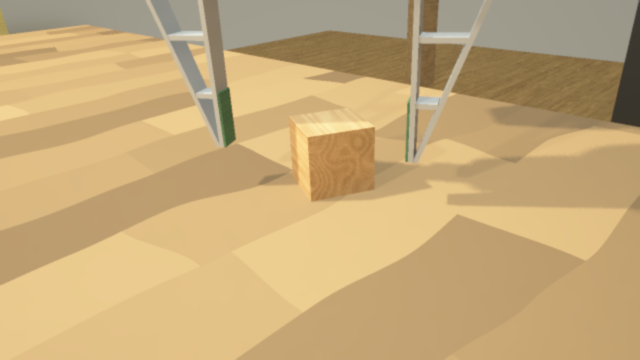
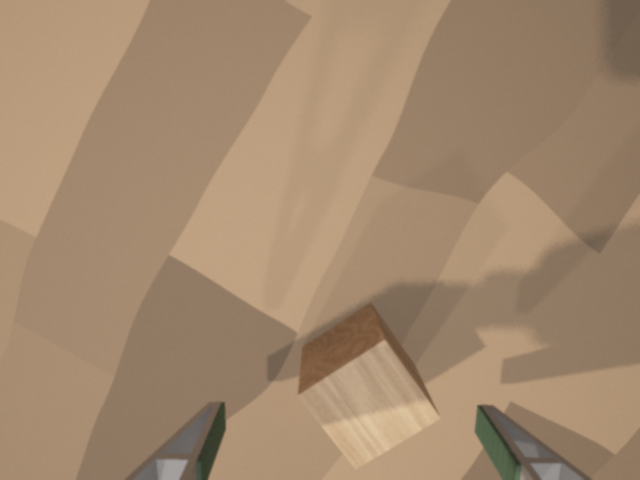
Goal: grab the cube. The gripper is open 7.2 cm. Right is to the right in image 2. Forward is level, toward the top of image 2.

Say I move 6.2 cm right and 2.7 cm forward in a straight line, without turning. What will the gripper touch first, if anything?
The cube
